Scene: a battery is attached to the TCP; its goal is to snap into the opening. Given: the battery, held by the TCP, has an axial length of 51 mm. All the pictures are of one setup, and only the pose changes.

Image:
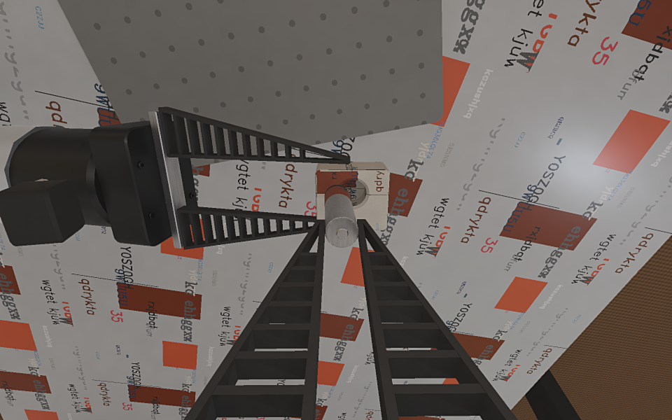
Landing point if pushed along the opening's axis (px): (336,194)
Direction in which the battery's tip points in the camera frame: [-0.04, -0.34, 0.94]

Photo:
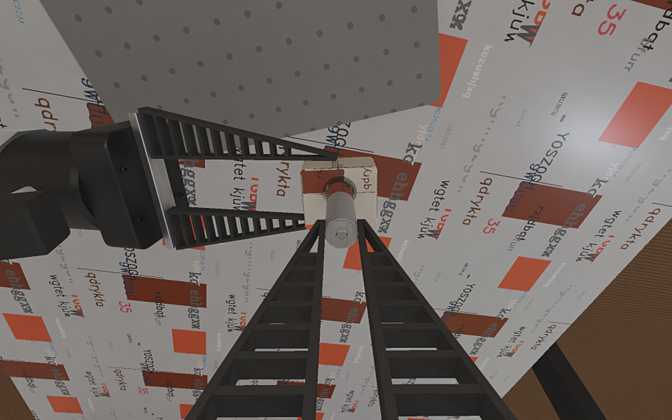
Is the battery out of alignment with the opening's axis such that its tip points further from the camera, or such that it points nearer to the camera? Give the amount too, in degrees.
0 deg
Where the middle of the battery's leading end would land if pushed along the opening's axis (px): (339,192)
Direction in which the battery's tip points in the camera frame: [0.00, -0.40, 0.91]

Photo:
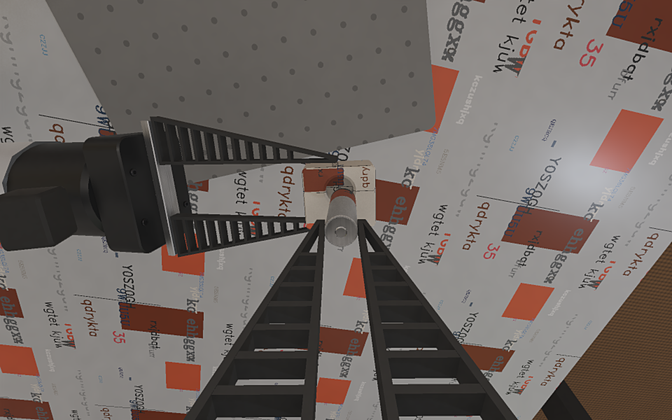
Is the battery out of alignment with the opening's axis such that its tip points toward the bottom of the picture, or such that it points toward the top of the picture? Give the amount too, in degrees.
0 deg
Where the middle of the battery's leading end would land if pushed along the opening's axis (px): (342,196)
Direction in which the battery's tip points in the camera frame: [0.04, -0.29, 0.96]

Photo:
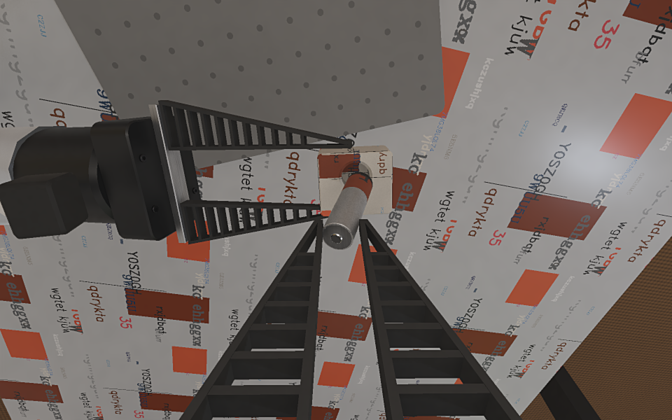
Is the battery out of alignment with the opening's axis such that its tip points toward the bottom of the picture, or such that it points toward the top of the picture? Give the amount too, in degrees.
13 deg up
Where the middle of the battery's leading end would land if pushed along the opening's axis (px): (359,179)
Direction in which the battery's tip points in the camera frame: [0.26, -0.53, 0.81]

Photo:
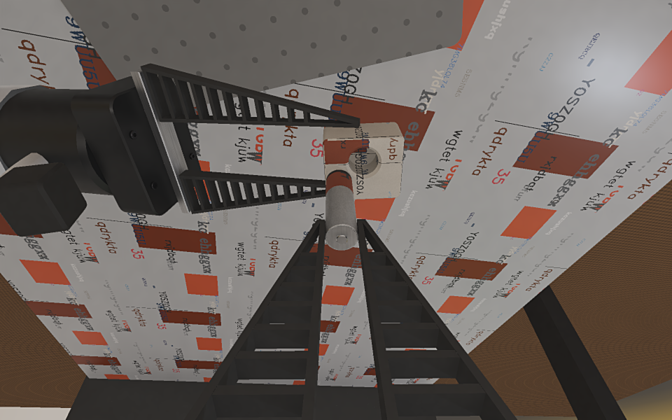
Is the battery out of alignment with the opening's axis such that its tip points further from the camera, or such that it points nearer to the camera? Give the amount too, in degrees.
0 deg
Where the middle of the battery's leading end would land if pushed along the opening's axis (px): (338,179)
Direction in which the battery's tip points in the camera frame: [-0.02, -0.56, 0.83]

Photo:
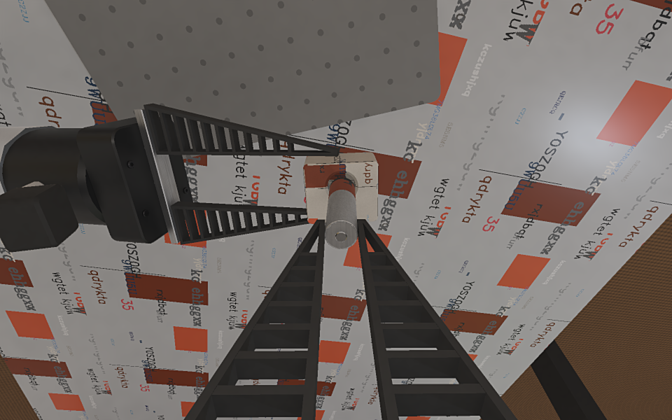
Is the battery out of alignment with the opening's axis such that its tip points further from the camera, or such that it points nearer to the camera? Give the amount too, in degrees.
3 deg nearer
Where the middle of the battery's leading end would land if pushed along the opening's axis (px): (342,185)
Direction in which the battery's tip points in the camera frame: [0.03, -0.45, 0.89]

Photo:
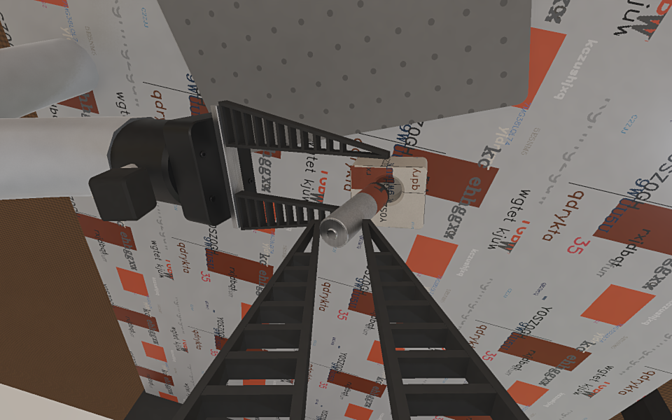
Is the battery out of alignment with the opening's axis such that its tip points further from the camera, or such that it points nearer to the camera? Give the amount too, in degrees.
4 deg nearer
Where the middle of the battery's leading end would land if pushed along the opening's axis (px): (379,189)
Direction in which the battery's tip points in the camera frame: [0.48, -0.37, 0.80]

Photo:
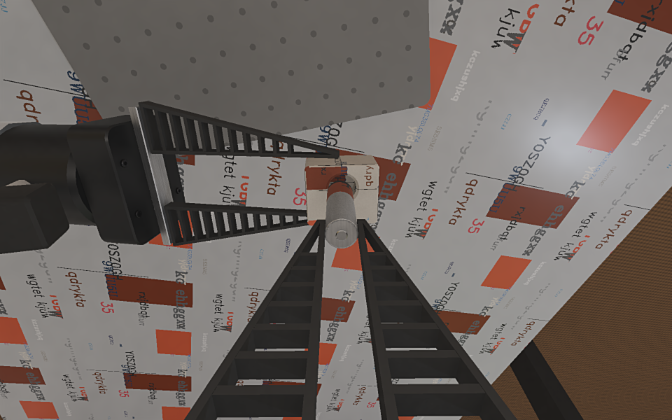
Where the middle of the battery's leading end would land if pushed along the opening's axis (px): (339,188)
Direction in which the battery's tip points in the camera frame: [0.00, -0.40, 0.91]
